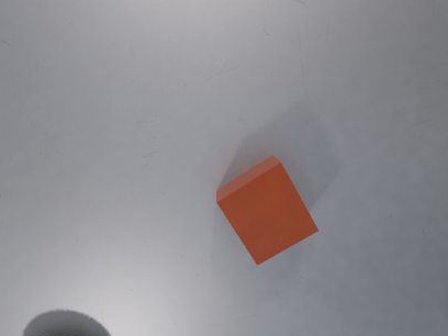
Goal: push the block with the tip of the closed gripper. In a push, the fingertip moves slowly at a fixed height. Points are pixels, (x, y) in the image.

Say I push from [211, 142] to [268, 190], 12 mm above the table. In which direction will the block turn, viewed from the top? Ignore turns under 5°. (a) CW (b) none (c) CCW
a
